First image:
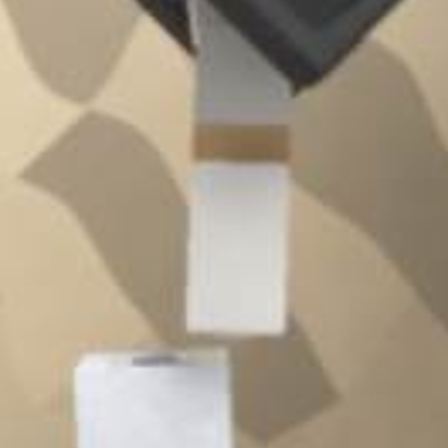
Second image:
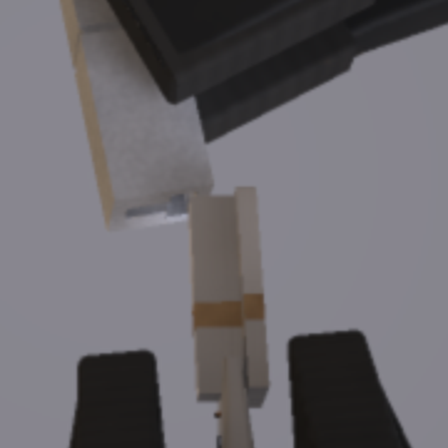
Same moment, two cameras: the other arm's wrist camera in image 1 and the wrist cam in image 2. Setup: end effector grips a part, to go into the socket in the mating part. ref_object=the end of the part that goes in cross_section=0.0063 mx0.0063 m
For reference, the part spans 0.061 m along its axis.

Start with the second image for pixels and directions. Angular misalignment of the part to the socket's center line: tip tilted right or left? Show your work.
Tip at (220, 200)
20 mm back along its center line: (231, 397)
If it were straight, that would be at (266, 398)
The difference has a component of 34.0 px left
At about 10.79 px/mm, that's 34.0 / 10.79 = 3.2 mm
Its rear end leans asin(3.2 / 20) = 9° that way, so its tip points right
Final answer: Right
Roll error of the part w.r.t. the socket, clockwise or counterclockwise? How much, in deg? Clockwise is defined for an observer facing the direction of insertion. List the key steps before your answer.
Across its tip, its midline runs from (188, 200) to (252, 200)
Matched to the socket, that would run from (188, 199) to (252, 200)
So it's rolled about 2° counterclockwise
Final answer: Counterclockwise, 2°
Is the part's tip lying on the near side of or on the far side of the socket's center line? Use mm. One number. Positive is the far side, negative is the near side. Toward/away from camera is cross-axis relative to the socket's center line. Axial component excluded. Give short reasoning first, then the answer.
The second image: tip at (220, 200), socket at (159, 209)
The first image: tip at (233, 335), socket at (153, 360)
Let g be the gap along the axis, d the offset away from the second image's camera, and s the offset to the right in the second image
s ≈ 6.1 mm
In the second image it looks 0.4 mm out along the axis: 0.95 g + 0.31 d - 0.01 s = 0.4
In the first image it looks 5.4 mm across the axis (right is positive): -0.99 d + 0.14 s = 5.4
Solving: g = 2.0 mm, d = -4.6 mm
Final answer: -4.6
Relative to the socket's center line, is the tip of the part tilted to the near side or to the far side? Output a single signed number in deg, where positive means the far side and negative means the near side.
7
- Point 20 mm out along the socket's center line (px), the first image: (135, 68)
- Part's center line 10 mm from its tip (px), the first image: (238, 185)
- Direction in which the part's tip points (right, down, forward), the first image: [-0.04, 1.00, -0.08]
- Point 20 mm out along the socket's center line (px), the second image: (201, 401)
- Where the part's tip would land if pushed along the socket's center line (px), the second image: (216, 181)
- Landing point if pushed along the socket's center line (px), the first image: (235, 365)
